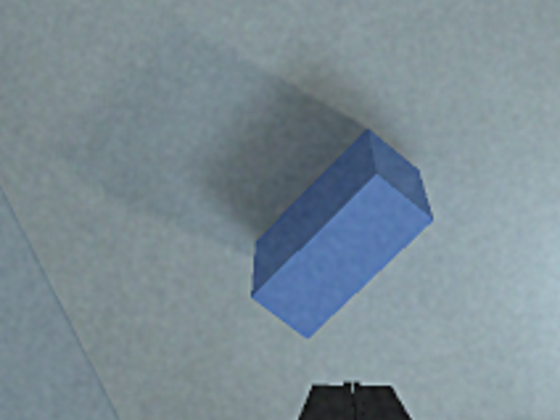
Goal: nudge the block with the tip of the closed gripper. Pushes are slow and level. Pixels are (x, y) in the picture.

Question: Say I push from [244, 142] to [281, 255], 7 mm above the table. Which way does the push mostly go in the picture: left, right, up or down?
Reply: down

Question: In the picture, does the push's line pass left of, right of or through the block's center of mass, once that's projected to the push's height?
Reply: Left of it

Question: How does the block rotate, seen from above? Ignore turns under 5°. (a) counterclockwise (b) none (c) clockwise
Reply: a
